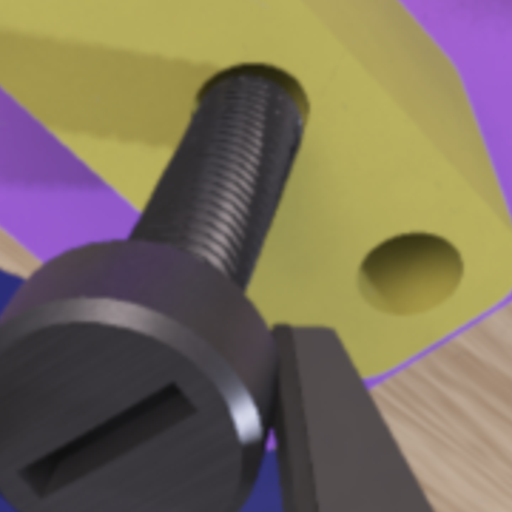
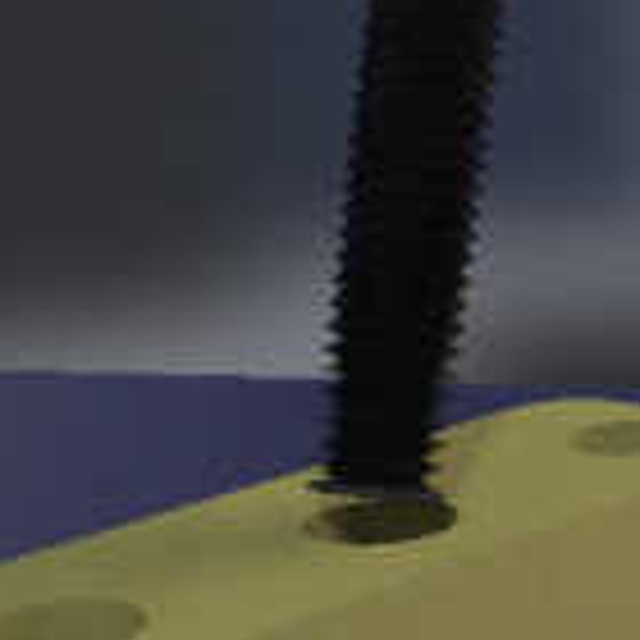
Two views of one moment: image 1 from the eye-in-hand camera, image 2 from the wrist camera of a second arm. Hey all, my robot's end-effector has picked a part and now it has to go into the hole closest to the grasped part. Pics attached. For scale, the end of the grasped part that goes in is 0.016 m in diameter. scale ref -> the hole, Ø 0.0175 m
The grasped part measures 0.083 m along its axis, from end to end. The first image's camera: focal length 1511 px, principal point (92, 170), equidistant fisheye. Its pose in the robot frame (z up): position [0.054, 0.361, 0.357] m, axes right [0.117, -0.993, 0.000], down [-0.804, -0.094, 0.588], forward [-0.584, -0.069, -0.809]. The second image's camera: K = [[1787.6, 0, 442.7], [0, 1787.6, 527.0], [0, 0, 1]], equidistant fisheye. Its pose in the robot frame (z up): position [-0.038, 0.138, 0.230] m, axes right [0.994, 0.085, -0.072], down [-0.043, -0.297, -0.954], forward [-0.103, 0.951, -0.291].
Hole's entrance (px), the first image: (250, 112)
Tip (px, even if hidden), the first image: (250, 124)
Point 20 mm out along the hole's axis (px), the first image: (262, 195)
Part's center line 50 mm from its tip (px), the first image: (177, 284)
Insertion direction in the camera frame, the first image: [0.00, -0.59, 0.81]
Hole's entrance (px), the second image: (380, 520)
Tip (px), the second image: (375, 498)
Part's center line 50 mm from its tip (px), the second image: (430, 51)
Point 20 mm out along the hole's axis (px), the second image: (365, 341)
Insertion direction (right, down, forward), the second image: [0.07, 0.95, 0.29]
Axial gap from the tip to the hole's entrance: 3 mm
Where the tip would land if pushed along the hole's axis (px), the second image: (377, 520)
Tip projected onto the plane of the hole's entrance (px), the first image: (249, 114)
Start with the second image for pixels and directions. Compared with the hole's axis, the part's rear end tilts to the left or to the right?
Right
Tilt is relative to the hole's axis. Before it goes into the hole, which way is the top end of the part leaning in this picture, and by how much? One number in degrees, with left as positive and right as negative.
-11.6°
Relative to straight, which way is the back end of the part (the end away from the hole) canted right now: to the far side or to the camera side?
Far side
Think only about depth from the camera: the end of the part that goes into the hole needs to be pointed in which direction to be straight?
Away from the camera
